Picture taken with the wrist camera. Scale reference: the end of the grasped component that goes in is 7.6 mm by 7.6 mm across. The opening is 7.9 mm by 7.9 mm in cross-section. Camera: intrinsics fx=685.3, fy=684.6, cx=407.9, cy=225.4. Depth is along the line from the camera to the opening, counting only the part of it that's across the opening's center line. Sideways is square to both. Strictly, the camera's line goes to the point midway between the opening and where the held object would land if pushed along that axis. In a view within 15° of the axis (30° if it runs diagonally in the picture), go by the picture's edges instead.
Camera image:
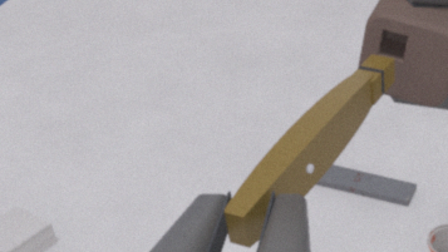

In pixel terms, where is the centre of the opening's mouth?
(392,45)
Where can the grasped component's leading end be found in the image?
(383,67)
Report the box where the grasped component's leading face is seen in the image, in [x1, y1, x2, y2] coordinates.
[371, 53, 395, 80]
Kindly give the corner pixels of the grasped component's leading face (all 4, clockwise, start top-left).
(371,53), (395,57), (395,80), (372,76)
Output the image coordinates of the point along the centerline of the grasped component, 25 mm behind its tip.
(348,106)
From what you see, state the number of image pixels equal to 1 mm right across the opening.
3.3
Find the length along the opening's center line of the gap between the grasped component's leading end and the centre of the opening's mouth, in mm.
5
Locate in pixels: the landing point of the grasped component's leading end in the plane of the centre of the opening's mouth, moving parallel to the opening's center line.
(387,60)
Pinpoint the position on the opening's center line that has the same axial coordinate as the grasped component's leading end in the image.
(389,52)
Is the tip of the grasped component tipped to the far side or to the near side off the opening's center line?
Near side
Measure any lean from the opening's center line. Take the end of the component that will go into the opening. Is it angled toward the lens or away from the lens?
Toward the lens
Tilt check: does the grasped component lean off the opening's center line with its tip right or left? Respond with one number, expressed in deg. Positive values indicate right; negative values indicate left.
+10
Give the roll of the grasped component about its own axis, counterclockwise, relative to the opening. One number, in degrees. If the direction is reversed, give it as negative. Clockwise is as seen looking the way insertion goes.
+12
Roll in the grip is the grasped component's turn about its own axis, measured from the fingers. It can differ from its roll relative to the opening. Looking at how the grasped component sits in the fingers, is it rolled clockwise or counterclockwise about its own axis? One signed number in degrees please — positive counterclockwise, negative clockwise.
+1
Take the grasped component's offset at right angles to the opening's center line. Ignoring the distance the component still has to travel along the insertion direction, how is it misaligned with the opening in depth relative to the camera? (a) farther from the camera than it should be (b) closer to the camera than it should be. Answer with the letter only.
a
